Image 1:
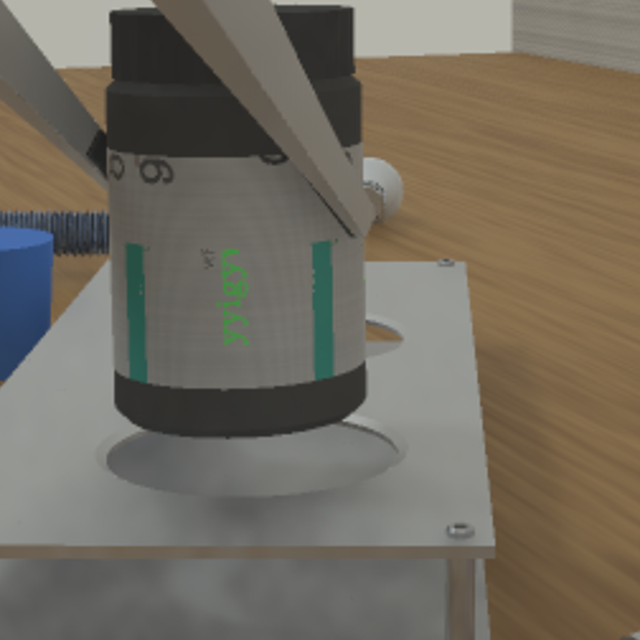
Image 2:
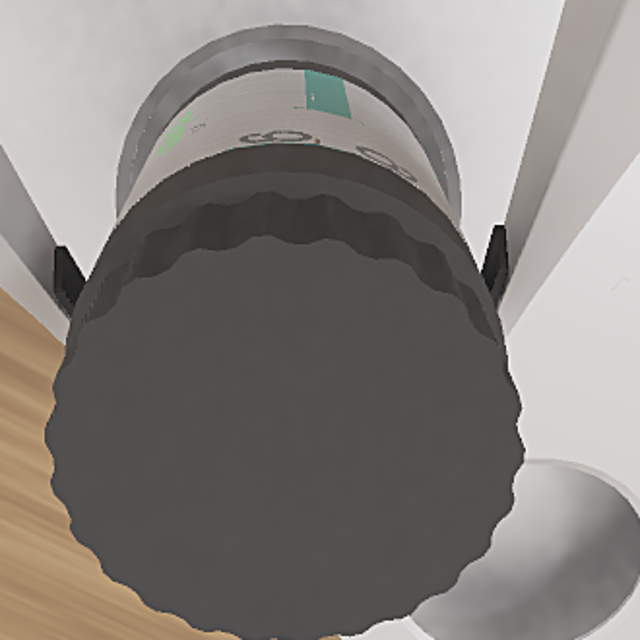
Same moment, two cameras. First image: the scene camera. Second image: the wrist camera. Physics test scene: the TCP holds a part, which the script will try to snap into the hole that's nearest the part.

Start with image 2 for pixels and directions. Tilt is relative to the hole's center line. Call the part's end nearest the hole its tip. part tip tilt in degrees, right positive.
-1.7
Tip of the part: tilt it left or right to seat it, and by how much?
Right by 1.7°
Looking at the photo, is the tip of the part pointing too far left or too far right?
It's pointing too far left.
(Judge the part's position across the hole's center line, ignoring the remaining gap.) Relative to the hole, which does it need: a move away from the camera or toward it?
away
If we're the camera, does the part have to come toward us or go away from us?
away from us
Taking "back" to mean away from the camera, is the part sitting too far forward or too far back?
too far forward
